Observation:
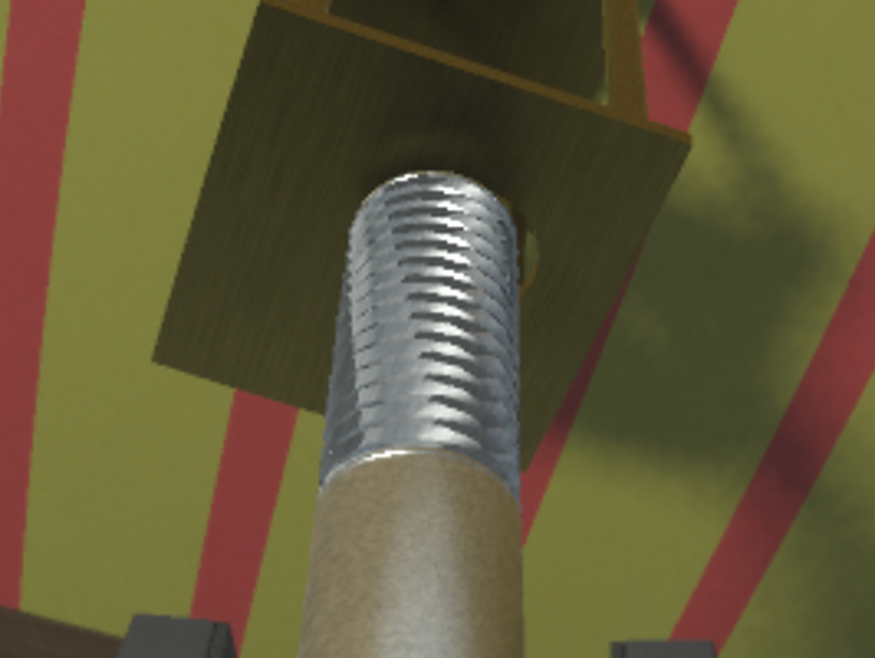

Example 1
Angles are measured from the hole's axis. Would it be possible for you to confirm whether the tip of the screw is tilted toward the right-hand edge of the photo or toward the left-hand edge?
It is tilted toward the left-hand edge.

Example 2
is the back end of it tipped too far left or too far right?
right

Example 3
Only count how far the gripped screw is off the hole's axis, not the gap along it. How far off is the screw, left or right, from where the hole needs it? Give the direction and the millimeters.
2.6 mm left

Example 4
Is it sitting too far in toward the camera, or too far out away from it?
Too far in toward the camera
